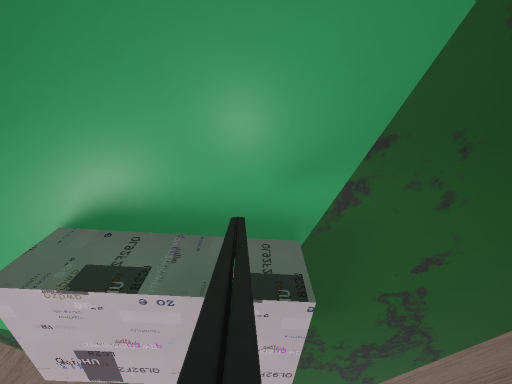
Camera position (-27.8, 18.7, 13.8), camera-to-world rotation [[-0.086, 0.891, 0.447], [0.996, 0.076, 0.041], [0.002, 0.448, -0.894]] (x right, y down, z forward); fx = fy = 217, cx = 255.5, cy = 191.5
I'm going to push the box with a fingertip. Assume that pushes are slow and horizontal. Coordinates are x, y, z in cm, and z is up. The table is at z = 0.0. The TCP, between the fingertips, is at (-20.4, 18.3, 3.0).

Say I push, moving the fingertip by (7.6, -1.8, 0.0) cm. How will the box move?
It slides, and turns clockwise by about 15° (seen from above).

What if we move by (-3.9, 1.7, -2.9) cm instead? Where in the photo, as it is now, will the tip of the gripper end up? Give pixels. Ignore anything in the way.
(271, 145)

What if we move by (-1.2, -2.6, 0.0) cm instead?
(192, 199)
